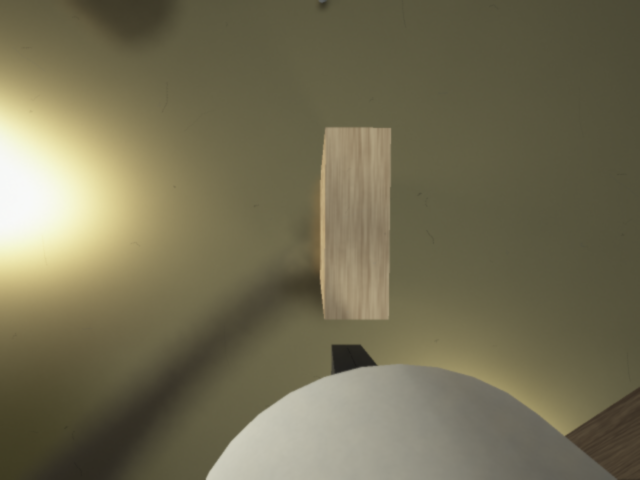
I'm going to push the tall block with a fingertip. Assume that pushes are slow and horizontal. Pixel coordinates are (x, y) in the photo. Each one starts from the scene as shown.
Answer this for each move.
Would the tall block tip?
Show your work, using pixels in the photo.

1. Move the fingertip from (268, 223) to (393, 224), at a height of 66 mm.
Center of mass: (344, 226)
The push is 66 mm up, and the edge of the base is 11 mm past the center of mass.
Tipping takes table friction over about 0.2, and most tables have more.
Answer: Yes

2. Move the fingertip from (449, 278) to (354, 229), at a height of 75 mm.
Center of mass: (344, 226)
The push is 75 mm up, and the edge of the base is 13 mm past the center of mass.
Tipping takes table friction over about 0.2, and most tables have more.
Answer: Yes
